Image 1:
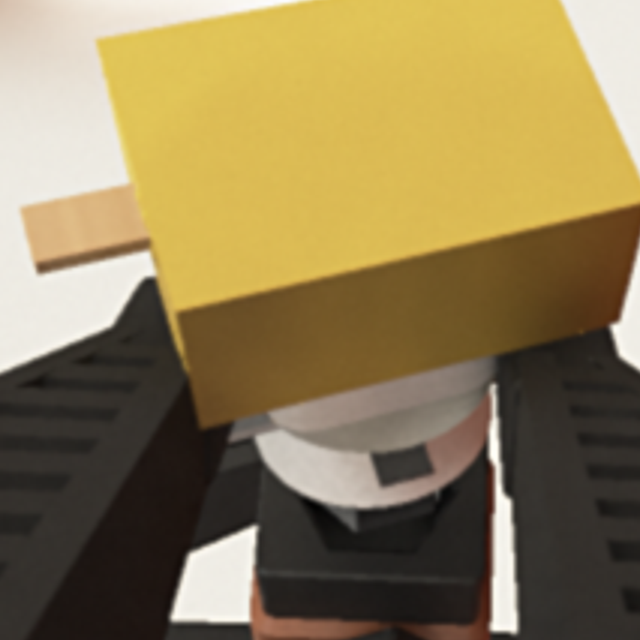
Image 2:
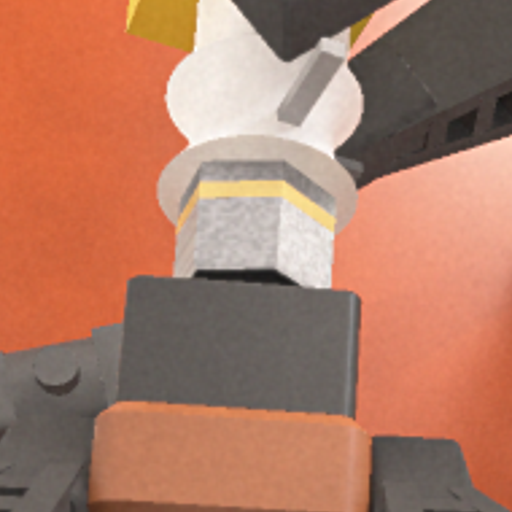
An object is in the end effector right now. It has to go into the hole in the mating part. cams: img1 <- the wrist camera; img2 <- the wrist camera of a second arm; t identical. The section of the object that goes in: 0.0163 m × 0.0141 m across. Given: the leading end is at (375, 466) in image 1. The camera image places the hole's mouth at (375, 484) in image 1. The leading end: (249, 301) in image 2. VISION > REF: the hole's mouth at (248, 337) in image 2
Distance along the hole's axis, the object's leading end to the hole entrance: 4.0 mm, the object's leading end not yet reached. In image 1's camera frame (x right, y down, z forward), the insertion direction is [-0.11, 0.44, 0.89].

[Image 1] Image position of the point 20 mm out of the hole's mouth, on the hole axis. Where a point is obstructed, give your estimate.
(374, 391)
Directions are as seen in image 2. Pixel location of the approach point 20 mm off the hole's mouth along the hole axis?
(261, 162)
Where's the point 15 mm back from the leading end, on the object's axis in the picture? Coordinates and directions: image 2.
(259, 170)
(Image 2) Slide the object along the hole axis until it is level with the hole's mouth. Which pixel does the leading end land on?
(247, 337)
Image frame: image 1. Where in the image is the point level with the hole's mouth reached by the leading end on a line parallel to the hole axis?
(375, 483)
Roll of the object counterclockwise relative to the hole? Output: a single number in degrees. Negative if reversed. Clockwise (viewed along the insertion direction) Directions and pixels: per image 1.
19.9
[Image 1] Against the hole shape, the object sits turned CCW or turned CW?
CCW
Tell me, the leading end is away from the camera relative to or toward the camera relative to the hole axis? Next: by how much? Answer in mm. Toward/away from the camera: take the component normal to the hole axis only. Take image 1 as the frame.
0.2 mm away
